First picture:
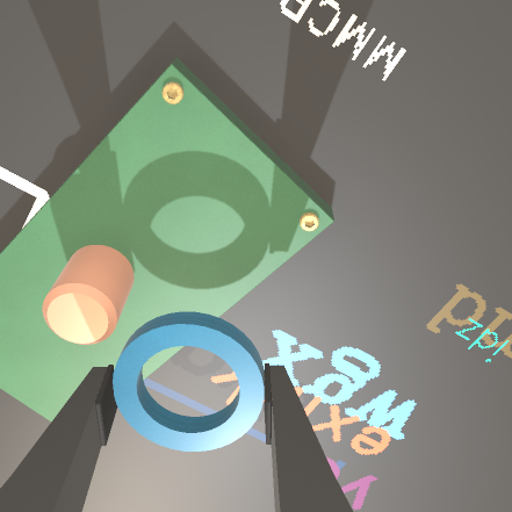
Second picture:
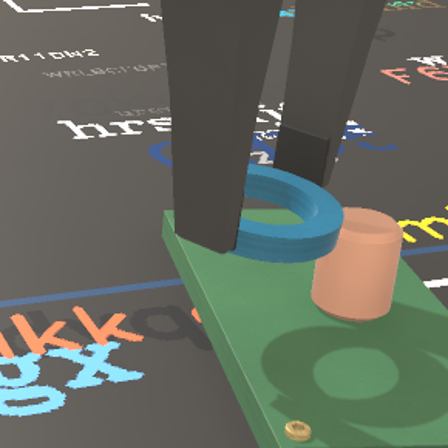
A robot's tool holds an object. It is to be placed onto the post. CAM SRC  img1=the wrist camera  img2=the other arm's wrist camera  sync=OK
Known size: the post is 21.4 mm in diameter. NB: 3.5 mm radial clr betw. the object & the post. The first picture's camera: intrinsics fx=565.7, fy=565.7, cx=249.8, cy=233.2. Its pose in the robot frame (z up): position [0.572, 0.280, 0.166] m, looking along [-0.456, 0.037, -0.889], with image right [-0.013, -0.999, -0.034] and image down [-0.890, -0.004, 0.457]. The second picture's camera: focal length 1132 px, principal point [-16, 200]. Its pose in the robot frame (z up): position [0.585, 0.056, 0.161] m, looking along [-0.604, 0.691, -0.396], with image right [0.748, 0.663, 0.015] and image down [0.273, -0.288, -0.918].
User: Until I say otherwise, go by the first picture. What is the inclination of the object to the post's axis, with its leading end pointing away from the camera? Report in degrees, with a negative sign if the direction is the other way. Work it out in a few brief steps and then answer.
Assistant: If it were straight, the object would be seen about 42° from end-on
It's seen about 36° from end-on
Its back end leans 42 - 36 = 6° nearer to the camera, so its leading end points further from the camera
So: 6

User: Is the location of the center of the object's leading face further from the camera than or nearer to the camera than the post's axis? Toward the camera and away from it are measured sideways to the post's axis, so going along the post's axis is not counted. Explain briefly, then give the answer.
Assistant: The first picture: leading end at [191, 375], post at [77, 318]
The second picture: leading end at [255, 222], post at [363, 220]
Let g be the gap along the axis, d the offset away from the first picture's camera, and s the offset to the right in the first picture
s ≈ 35.5 mm
In the first picture it looks 1.3 mm out along the axis: 0.64 g + 0.76 d - 0.13 s = 1.3
In the second picture it looks -4.6 mm out along the axis: 0.92 g + 0.26 d - 0.29 s = -4.6
Solving: g = 5.2 mm, d = 3.4 mm
So: Further

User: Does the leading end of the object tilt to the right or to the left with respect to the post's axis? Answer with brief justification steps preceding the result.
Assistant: Leading end at [191, 375]
10 mm back along its center line: [186, 397]
If it were straight, that would be at [187, 401]
The difference has a component of 1.8 px to the left
At about 3.7 px/mm, that's 1.8 / 3.7 = 0.5 mm
Its back end leans asin(0.5 / 10) = 3° that way, so its leading end points to the right
So: Right

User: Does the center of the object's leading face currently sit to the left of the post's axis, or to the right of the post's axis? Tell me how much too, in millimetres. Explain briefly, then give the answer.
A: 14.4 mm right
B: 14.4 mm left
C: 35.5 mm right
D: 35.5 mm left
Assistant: Leading end at [191, 375], post at [77, 318]
Gap along the axis ≈ 5.2 mm
Pushed straight on, it lands at [194, 363]
Its miss has a component of 124.5 px to the right
Scale that way ≈ 3.51 px/mm
Offset = 124.5 / 3.51 = 35.5 mm
So: C
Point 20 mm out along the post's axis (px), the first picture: [53, 366]
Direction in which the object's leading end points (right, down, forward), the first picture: [0.04, -0.35, 0.93]
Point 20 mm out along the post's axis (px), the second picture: [374, 151]
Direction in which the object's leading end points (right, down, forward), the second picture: [-0.11, 0.88, 0.46]
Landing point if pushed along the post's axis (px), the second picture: [252, 240]
